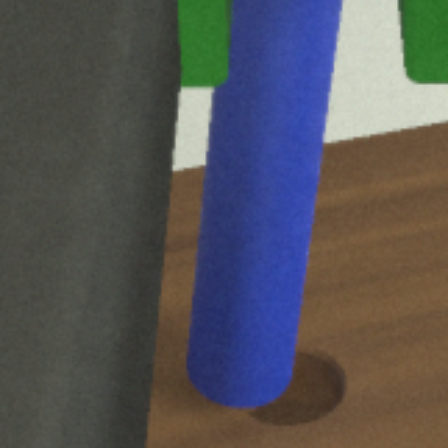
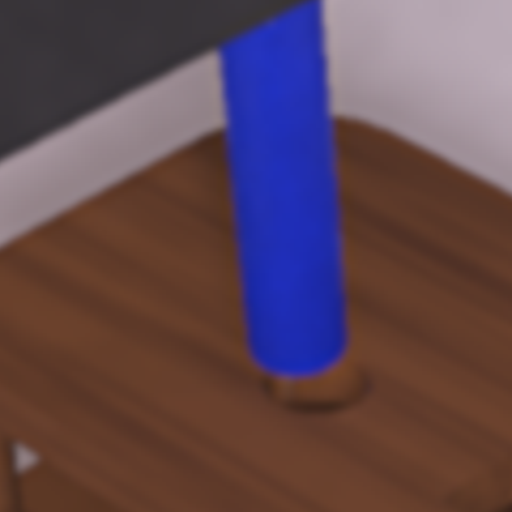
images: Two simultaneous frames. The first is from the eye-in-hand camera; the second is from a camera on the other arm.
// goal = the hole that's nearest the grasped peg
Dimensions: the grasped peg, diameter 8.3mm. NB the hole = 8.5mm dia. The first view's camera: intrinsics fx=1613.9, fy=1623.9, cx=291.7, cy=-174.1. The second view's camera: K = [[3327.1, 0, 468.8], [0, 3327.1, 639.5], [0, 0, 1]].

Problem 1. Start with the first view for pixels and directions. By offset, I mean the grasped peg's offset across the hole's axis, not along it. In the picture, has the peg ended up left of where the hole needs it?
Yes
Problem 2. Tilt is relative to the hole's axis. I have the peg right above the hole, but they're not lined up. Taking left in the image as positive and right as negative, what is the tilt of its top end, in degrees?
-6.7°
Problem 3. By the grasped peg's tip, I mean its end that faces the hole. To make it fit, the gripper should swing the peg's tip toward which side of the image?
Right
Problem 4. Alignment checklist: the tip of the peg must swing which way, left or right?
right
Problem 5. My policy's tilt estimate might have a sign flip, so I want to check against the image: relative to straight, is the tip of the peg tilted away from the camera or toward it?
The tip is tilted away from the camera.
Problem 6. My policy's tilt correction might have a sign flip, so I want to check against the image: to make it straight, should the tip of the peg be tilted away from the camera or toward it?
The tip should be tilted toward the camera.
